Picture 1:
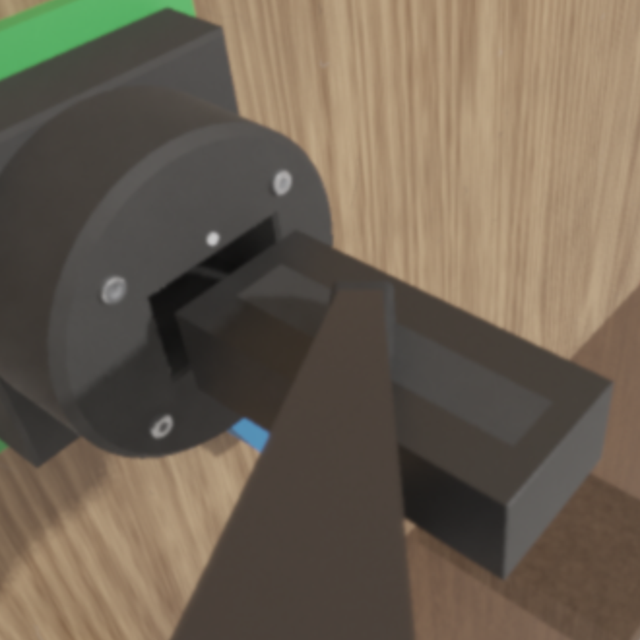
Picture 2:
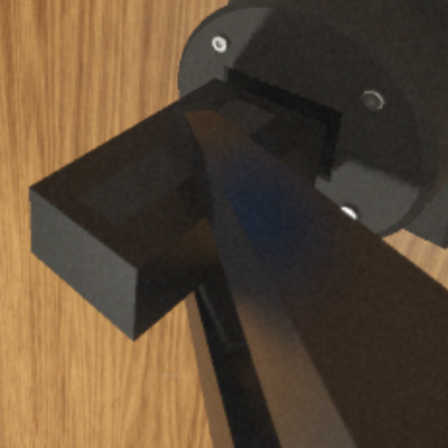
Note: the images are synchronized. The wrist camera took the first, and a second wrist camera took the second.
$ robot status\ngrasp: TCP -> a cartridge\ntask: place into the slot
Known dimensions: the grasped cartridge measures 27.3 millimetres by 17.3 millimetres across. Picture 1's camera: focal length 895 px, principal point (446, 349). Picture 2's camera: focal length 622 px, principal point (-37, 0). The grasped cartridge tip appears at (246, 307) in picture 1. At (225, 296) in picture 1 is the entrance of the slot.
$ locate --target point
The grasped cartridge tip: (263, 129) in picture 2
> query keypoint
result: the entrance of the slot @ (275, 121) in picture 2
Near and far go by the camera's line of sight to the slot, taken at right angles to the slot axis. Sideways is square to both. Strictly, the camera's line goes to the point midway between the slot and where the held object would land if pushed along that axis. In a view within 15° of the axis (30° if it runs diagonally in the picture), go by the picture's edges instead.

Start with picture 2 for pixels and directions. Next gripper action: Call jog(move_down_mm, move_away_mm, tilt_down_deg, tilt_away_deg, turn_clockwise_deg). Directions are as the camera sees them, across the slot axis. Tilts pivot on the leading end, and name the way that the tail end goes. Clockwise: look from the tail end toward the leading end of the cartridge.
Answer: jog(0.0, 0.0, 0, 0, 0)

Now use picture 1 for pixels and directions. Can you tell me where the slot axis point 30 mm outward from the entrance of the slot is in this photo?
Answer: (354, 367)

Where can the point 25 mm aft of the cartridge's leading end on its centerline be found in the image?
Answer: (355, 367)

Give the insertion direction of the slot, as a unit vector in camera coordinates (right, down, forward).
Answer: [-0.80, -0.41, 0.44]

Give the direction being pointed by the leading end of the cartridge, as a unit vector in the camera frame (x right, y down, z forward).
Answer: [-0.80, -0.41, 0.44]

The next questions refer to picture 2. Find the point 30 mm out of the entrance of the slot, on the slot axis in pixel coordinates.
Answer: (201, 173)

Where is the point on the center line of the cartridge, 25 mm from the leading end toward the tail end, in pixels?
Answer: (200, 173)

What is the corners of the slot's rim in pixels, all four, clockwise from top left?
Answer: (226, 68), (340, 114), (327, 179), (220, 127)

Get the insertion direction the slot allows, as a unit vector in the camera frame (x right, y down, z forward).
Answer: [0.81, -0.28, 0.52]

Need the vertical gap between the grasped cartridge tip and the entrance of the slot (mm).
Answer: 5.3

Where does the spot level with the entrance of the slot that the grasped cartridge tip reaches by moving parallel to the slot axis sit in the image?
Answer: (275, 121)

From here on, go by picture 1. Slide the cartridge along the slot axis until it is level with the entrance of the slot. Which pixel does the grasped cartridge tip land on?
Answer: (225, 296)

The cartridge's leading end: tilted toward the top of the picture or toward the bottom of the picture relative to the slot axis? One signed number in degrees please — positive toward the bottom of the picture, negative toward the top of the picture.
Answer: 0

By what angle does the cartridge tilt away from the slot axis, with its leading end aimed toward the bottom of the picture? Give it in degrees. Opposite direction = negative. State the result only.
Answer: 0
